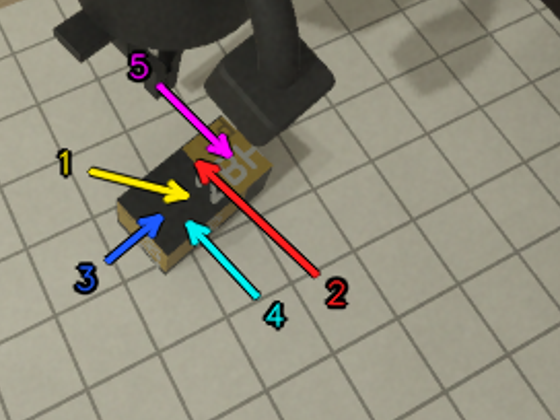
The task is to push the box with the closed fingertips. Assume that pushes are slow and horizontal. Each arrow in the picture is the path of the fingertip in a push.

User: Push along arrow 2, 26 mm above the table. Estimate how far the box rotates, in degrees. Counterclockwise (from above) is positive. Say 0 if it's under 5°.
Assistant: 26
